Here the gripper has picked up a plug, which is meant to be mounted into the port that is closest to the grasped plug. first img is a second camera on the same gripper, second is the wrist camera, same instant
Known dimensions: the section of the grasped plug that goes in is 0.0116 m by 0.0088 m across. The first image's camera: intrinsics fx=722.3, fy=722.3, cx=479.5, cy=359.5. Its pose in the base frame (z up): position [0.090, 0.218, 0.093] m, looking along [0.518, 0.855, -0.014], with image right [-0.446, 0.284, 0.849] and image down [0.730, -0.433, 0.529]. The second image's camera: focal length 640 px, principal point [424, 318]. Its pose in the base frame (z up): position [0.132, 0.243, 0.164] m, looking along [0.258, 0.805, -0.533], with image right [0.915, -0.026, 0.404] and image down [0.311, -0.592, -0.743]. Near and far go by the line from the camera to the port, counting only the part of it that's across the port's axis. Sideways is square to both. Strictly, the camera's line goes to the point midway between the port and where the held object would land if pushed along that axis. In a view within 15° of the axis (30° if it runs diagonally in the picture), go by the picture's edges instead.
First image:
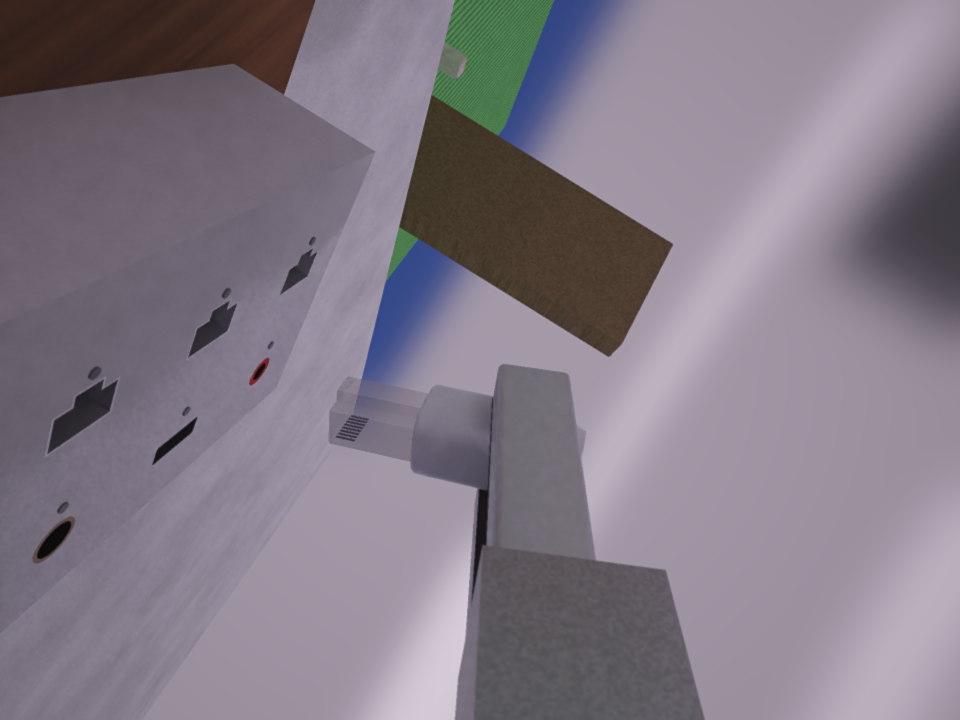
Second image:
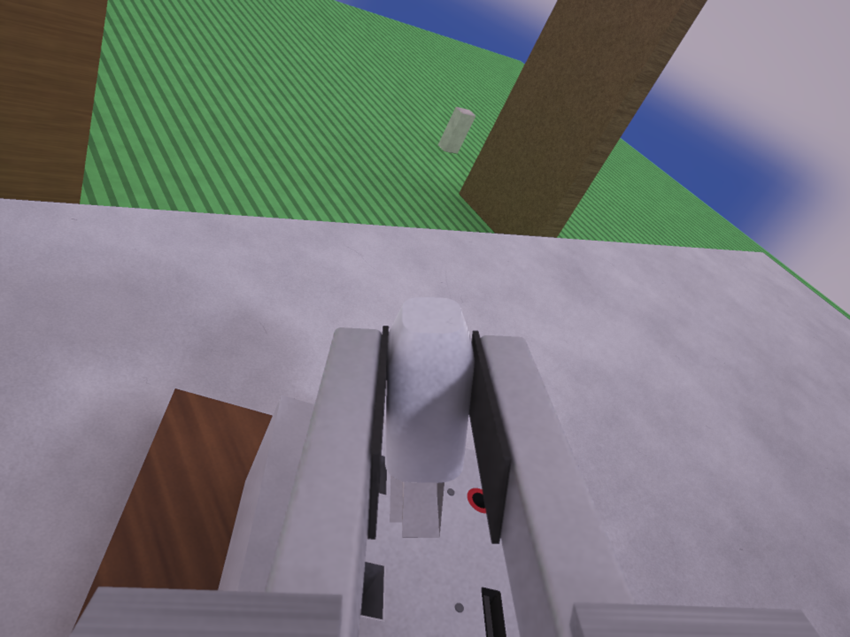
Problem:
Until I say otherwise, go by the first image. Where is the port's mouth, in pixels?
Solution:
[213, 329]
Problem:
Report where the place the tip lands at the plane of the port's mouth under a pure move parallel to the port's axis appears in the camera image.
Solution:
[213, 329]
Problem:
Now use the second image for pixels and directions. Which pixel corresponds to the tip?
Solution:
[420, 512]
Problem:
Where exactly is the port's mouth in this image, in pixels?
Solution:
[368, 588]
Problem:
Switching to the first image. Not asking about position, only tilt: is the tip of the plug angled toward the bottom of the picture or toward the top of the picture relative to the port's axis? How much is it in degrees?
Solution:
down, 19 degrees
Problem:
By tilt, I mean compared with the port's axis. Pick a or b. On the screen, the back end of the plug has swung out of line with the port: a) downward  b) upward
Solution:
b
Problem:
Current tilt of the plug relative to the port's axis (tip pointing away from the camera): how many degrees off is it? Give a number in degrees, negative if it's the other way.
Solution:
11
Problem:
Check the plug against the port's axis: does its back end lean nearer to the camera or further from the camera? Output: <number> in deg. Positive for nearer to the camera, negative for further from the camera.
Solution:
11
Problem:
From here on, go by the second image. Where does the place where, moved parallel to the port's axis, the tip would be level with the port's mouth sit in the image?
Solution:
[367, 588]
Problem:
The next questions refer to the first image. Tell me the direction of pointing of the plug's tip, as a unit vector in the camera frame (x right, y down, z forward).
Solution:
[-0.97, -0.20, 0.13]
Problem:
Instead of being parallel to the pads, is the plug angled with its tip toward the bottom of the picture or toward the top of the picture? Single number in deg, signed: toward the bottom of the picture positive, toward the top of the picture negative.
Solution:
1
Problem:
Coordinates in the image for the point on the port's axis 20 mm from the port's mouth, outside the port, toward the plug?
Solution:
[308, 389]
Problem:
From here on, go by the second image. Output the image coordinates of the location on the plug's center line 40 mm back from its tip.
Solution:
[431, 328]
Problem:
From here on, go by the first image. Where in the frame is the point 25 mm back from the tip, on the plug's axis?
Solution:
[479, 439]
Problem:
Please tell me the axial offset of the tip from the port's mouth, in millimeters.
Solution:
27 mm
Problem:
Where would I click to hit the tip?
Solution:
[341, 409]
